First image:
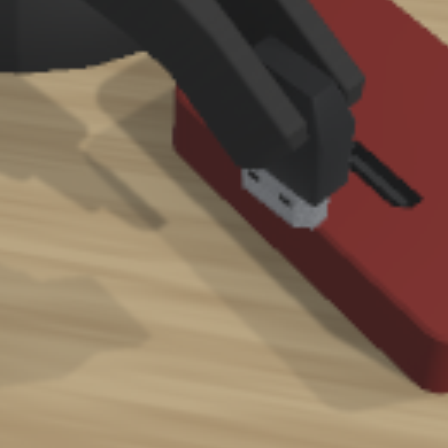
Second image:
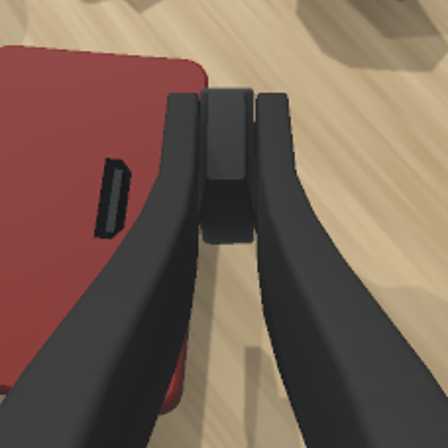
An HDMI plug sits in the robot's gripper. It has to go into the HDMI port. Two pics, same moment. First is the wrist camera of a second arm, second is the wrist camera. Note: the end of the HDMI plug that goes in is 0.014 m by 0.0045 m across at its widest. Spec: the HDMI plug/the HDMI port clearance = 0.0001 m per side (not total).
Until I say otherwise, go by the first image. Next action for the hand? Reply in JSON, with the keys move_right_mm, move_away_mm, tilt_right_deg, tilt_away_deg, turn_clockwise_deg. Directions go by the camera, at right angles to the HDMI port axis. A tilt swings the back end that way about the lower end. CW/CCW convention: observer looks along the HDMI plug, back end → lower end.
{"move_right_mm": 13.7, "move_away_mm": 13.6, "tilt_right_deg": 1, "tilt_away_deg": -2, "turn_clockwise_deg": 4}
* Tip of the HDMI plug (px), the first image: (278, 199)
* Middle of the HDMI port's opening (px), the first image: (378, 176)
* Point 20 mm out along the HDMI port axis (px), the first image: (394, 91)
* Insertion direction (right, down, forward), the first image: [0.04, 0.69, 0.72]
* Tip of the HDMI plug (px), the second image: (229, 201)
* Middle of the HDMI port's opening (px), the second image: (113, 198)
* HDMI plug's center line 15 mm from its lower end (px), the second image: (227, 169)
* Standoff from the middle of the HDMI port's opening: 8.6 mm
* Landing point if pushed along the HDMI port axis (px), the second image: (229, 218)
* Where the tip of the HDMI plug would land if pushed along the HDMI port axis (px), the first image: (274, 234)
